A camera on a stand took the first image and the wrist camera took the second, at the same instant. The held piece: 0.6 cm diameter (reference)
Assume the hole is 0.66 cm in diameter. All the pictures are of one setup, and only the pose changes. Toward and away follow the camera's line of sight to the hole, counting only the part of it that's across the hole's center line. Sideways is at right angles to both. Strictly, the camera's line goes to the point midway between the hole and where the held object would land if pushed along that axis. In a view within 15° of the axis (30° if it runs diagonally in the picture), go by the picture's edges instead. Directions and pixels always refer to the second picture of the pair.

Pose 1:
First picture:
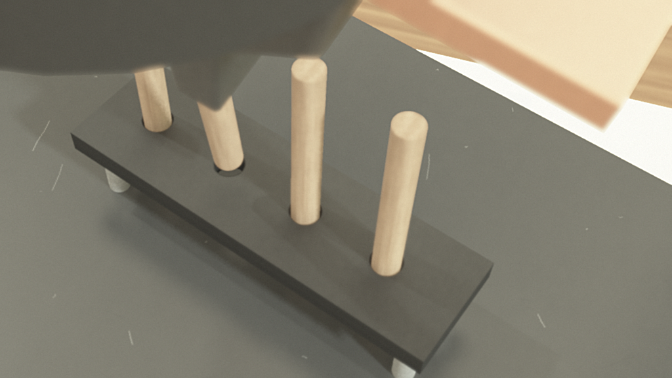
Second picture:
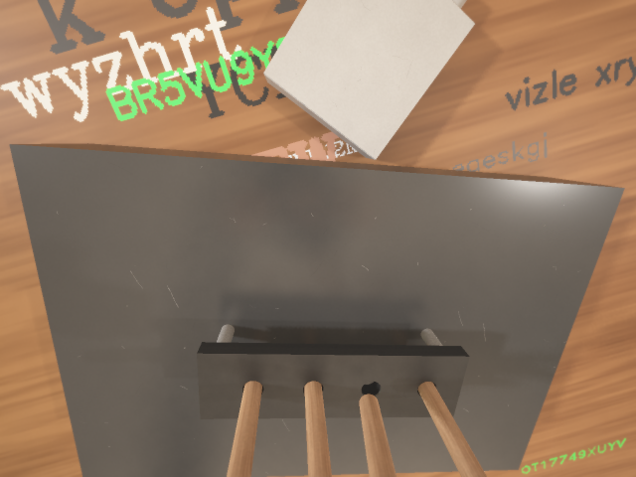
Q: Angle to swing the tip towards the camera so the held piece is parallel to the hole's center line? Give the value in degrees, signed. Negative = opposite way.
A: 15.7
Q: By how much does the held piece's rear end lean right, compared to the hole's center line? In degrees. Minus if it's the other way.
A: -2.9
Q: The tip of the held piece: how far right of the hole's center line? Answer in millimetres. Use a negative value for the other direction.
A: -2.1
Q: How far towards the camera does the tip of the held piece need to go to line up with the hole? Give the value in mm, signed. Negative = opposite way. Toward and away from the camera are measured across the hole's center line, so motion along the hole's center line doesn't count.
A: -5.2
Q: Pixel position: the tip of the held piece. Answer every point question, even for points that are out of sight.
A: (368, 403)
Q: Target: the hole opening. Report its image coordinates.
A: (371, 389)
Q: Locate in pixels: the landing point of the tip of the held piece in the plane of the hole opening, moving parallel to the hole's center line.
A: (361, 379)

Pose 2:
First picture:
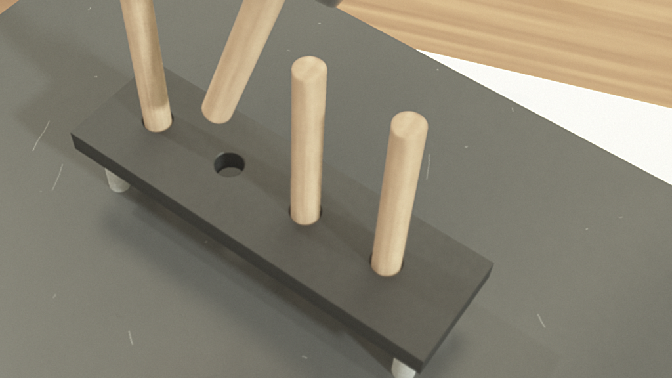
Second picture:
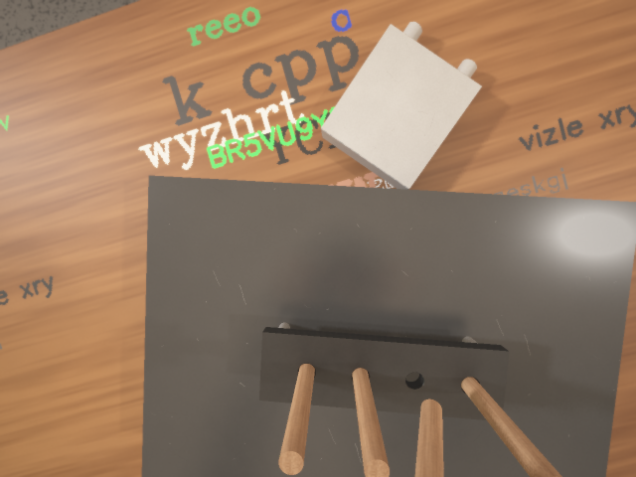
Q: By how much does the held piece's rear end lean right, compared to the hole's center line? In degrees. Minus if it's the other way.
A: -16.8
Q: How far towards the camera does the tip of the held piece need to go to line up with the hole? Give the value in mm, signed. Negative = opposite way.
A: -3.6
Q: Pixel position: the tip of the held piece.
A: (431, 408)
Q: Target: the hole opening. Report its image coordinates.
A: (415, 381)
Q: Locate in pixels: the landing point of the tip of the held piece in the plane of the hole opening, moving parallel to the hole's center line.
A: (412, 372)

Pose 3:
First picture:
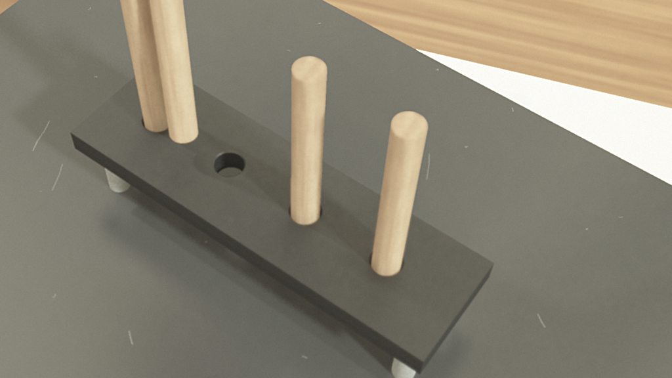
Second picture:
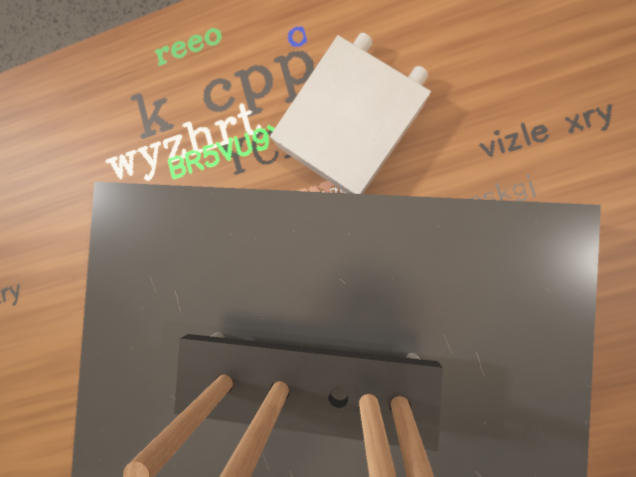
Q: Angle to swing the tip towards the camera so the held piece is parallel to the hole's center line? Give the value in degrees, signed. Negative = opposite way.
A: -4.9
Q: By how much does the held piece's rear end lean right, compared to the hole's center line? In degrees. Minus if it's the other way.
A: 4.1
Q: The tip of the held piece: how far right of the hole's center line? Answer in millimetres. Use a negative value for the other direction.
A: 9.8
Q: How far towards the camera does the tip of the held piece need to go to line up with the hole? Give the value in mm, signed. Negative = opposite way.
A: -2.4
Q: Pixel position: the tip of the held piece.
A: (368, 403)
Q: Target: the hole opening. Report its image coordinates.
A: (338, 398)
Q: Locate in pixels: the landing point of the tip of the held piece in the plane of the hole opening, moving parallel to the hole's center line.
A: (367, 393)

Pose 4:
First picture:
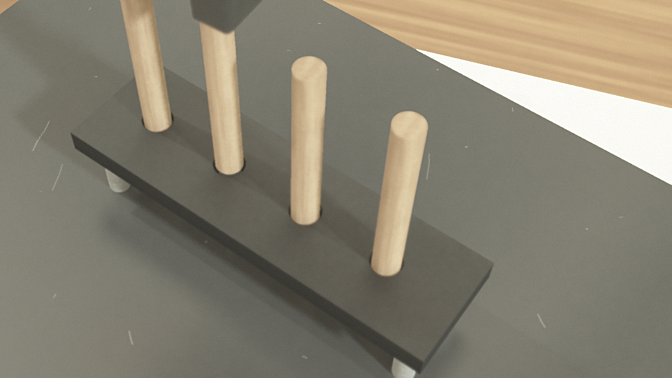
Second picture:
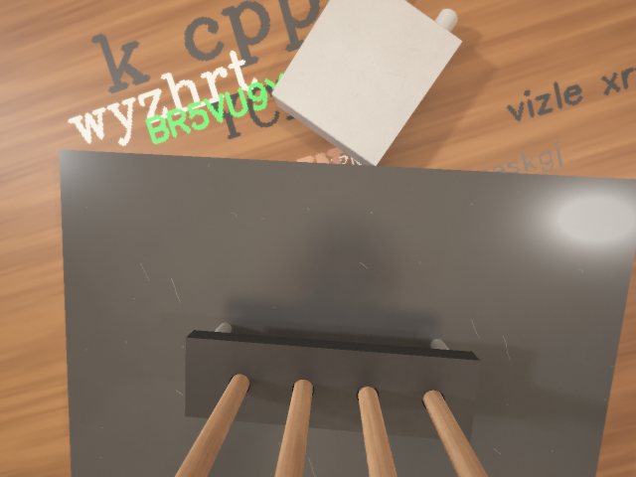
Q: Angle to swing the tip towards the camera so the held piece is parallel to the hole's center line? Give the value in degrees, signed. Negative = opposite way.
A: 0.0
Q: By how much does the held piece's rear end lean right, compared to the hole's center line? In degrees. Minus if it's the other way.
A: 0.3
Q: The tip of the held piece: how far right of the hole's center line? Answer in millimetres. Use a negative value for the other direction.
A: 0.0
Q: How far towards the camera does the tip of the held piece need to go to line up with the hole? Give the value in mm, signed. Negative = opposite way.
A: 0.1
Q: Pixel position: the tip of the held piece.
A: (367, 395)
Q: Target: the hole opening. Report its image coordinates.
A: (367, 395)
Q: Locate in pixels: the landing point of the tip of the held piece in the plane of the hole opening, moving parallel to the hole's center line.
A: (367, 395)
